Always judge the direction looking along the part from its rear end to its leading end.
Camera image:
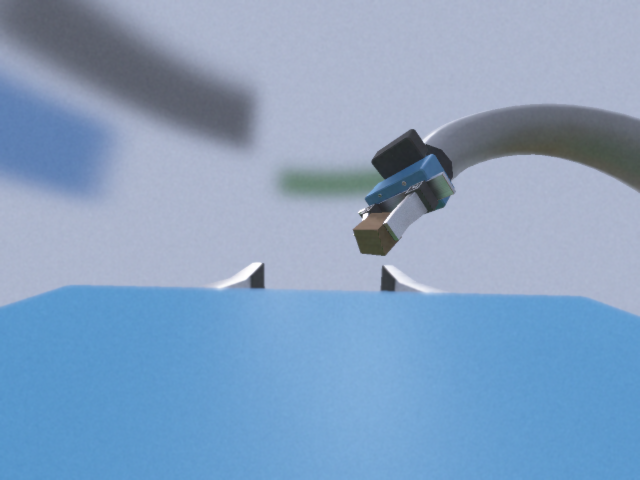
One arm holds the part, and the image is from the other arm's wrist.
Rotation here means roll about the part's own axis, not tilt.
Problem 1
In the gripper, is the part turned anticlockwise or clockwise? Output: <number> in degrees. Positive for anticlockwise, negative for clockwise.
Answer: 18

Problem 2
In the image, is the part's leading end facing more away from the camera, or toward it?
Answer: Toward

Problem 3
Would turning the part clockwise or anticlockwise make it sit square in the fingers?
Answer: Clockwise
